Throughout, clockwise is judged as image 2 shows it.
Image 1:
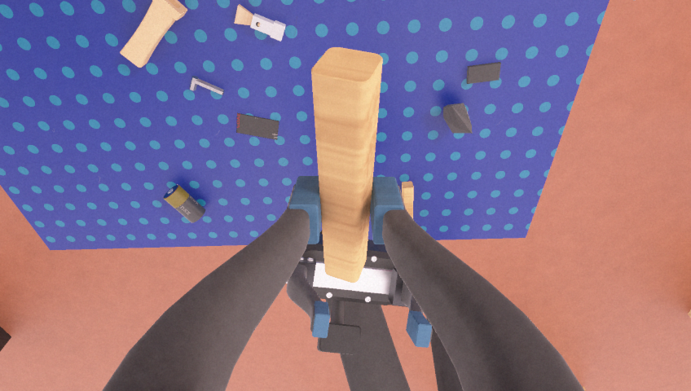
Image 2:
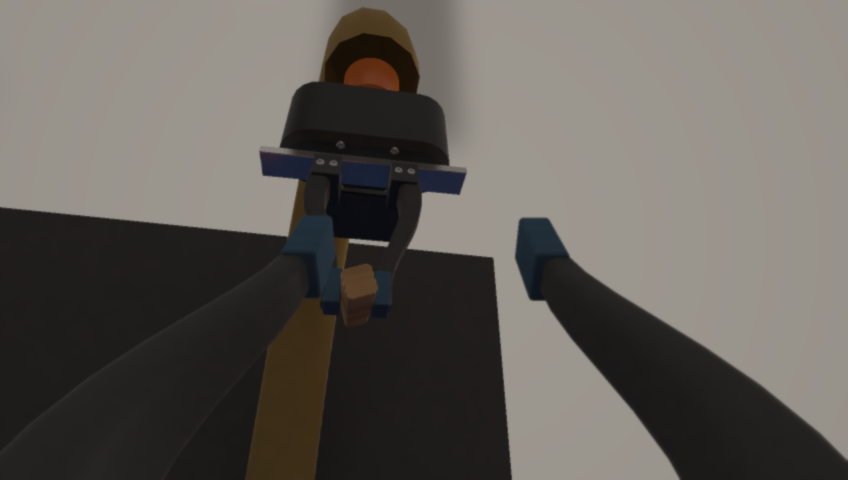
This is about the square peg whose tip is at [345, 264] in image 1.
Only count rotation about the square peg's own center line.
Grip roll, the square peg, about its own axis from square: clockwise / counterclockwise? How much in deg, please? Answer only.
19° counterclockwise
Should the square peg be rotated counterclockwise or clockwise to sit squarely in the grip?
clockwise
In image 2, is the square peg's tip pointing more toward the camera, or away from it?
toward
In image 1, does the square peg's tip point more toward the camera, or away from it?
away
